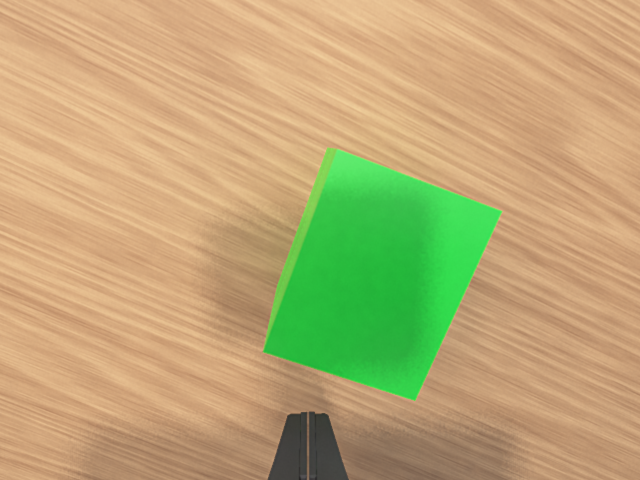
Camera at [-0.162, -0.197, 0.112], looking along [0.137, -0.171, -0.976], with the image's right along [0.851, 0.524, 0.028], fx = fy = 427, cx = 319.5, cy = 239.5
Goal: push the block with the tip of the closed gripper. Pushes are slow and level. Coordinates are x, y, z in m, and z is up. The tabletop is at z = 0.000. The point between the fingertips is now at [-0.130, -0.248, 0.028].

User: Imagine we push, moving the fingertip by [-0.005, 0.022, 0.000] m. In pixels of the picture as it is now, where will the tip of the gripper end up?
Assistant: [341, 335]

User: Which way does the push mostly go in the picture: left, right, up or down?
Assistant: up

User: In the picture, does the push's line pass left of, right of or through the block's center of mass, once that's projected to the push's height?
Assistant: Through it

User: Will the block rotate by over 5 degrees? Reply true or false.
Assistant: false
